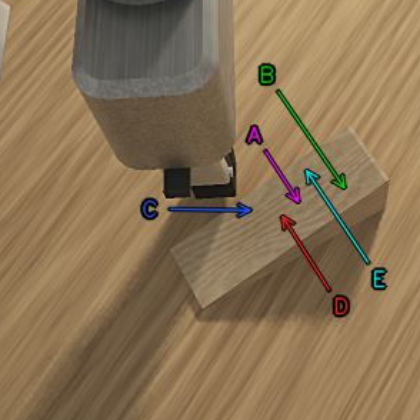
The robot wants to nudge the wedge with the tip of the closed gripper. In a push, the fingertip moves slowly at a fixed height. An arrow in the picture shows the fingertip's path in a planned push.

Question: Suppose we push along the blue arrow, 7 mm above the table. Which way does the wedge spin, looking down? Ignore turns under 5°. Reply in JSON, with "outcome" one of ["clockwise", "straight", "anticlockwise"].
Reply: {"outcome": "anticlockwise"}
